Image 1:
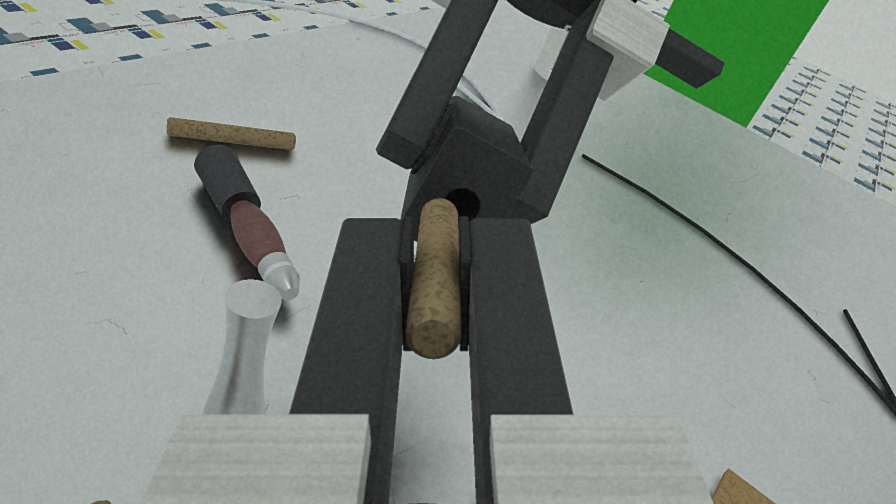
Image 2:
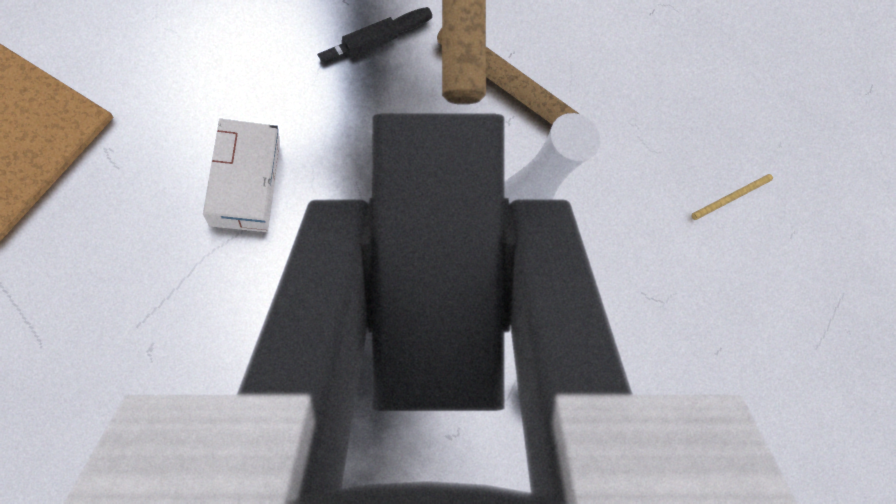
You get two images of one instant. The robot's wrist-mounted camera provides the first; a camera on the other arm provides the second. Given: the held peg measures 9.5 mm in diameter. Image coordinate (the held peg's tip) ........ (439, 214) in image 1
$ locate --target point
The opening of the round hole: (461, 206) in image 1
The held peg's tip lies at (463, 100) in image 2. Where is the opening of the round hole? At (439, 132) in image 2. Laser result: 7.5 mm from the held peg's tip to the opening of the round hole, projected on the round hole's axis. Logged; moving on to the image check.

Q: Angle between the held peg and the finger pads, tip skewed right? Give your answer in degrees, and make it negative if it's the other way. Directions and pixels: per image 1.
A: 0
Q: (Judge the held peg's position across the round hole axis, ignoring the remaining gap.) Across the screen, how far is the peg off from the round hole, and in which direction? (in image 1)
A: 5.9 mm to the left
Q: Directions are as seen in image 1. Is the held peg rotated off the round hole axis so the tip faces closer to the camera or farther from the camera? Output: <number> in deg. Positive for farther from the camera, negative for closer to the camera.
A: 0
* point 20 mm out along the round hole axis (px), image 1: (463, 231)
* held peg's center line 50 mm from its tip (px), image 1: (435, 299)
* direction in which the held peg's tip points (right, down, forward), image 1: [0.00, -0.38, 0.93]
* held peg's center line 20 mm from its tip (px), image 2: (463, 8)
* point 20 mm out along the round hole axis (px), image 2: (439, 38)
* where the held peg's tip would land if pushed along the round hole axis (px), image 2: (463, 135)
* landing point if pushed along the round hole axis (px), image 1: (439, 205)
